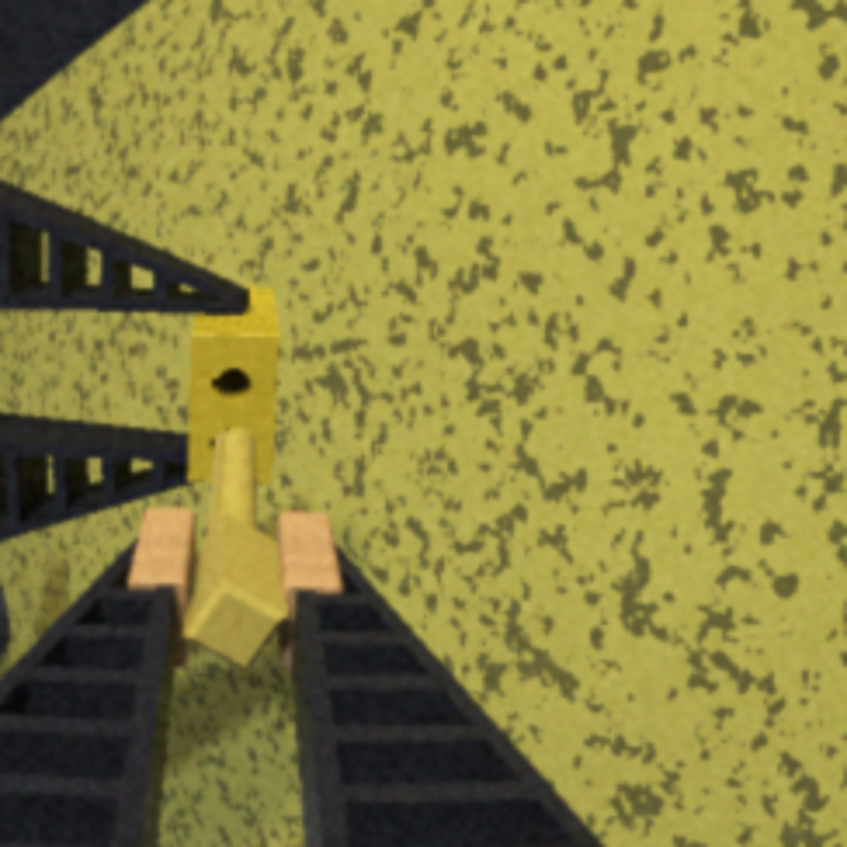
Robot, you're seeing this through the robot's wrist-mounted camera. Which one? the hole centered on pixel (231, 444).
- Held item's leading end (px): (237, 444)
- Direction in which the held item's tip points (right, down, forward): [-0.09, -0.37, 0.92]
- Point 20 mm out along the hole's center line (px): (230, 476)
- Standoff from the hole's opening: 16.6 mm
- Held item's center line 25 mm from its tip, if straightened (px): (236, 488)
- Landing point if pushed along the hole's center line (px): (238, 419)
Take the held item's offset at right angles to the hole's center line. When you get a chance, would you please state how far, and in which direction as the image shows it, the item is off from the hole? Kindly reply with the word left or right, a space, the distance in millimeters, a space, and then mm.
right 1.3 mm
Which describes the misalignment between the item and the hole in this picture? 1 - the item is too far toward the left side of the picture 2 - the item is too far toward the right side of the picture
2
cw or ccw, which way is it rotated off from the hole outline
cw
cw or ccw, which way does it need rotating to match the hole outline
ccw
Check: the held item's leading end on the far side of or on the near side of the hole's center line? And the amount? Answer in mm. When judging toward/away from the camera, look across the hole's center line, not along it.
6.1 mm to the near side
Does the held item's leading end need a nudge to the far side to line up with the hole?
Yes
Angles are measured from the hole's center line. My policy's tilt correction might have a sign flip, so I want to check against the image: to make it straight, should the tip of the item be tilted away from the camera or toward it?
The tip should be tilted toward the camera.
